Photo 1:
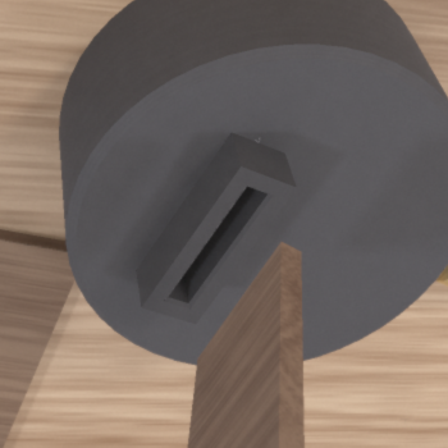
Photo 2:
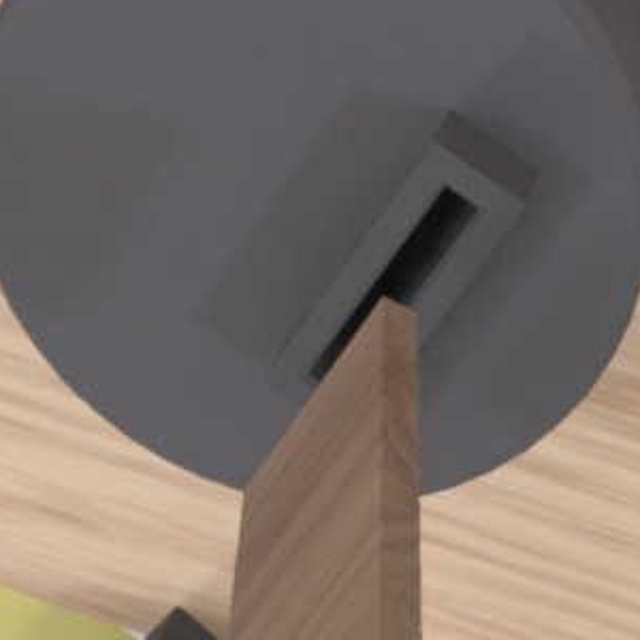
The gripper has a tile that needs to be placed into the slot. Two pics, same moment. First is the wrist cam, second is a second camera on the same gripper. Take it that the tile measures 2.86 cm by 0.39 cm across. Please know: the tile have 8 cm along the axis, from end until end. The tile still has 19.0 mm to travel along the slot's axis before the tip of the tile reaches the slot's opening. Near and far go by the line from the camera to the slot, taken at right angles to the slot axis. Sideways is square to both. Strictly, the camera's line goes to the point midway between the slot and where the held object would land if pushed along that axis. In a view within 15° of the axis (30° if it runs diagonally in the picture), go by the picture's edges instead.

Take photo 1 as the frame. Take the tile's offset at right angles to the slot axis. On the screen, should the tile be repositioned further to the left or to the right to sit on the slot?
It should be repositioned further to the left.
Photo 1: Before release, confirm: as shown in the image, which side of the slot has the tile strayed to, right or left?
Right
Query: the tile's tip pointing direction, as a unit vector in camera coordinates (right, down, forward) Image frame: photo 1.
[0.00, -0.42, 0.91]
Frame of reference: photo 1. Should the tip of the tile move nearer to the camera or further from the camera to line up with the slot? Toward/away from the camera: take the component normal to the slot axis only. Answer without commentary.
further
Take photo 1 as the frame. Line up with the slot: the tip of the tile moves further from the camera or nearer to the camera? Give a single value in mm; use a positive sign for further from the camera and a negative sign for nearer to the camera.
3.1
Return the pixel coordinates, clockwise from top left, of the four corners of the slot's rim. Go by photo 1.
(247, 188), (268, 196), (188, 305), (168, 299)
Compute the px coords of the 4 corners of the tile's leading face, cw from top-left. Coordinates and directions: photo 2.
(383, 294), (416, 311), (275, 505), (243, 490)
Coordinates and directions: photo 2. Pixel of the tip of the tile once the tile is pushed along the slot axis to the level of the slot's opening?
(368, 322)
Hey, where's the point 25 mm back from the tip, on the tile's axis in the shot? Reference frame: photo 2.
(318, 572)
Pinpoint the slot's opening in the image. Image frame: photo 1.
(217, 248)
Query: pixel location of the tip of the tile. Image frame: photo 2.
(328, 403)
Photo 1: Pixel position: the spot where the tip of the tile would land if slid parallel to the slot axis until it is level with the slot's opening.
(230, 232)
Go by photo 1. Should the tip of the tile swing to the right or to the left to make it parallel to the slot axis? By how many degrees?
left, 10.4°
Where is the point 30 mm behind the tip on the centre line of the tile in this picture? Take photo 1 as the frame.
(241, 430)
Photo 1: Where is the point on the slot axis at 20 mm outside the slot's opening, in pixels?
(235, 326)
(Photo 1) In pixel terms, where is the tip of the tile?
(248, 305)
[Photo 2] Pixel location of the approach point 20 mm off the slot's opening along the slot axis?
(349, 379)
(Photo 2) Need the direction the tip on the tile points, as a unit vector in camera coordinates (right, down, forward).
[0.00, -0.42, 0.91]
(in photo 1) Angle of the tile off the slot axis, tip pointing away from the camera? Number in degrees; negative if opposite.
10.1
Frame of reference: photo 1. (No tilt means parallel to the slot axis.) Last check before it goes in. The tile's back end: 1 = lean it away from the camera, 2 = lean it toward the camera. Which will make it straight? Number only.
1
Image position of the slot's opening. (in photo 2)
(390, 295)
